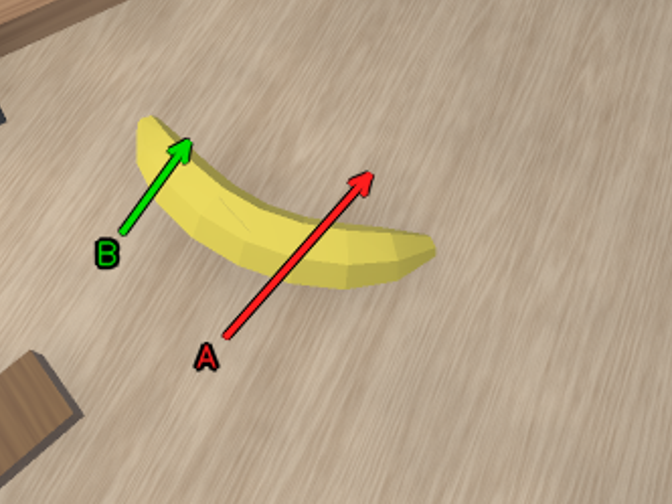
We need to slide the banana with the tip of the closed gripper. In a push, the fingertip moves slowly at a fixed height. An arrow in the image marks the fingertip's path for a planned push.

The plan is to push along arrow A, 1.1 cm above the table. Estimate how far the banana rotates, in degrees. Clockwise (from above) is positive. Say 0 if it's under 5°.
-46
